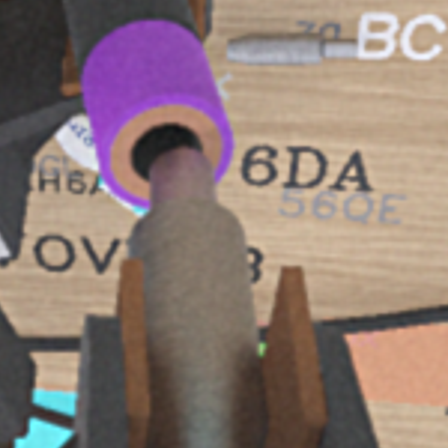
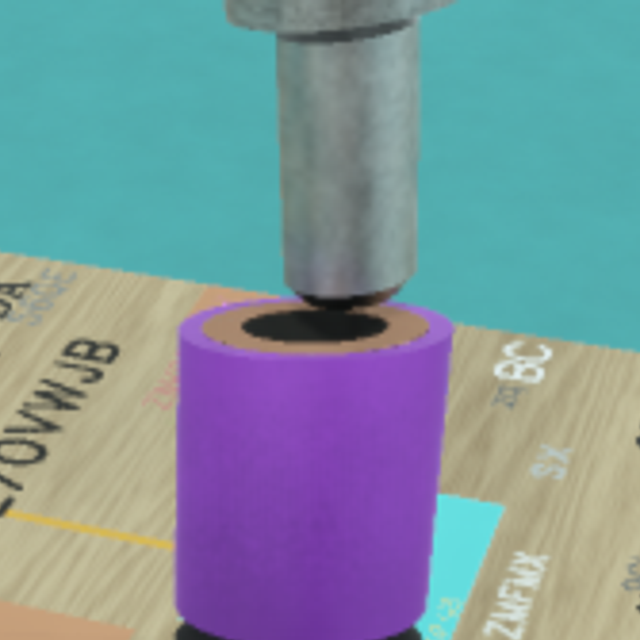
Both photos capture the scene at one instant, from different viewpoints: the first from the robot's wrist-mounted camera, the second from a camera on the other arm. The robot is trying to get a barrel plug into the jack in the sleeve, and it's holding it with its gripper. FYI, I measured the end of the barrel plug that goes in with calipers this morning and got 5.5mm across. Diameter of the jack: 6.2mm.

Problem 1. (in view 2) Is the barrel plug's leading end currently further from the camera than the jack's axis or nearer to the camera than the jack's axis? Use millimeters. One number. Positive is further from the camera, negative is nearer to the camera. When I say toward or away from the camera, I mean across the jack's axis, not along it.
0.8
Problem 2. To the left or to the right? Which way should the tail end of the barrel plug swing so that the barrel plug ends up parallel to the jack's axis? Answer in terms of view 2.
right
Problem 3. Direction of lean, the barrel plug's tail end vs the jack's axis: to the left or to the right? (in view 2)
left
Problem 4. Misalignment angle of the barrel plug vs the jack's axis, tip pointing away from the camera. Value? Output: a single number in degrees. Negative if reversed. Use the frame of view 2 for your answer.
6.4
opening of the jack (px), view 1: (165, 153)
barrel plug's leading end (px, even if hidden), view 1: (181, 171)
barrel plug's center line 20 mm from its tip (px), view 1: (191, 317)
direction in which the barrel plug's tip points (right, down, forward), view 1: [0.07, -0.67, 0.74]
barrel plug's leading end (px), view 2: (350, 293)
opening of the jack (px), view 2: (314, 326)
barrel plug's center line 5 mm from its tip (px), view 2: (348, 167)
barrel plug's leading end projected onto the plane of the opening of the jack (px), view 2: (348, 321)
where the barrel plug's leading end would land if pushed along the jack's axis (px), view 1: (179, 164)
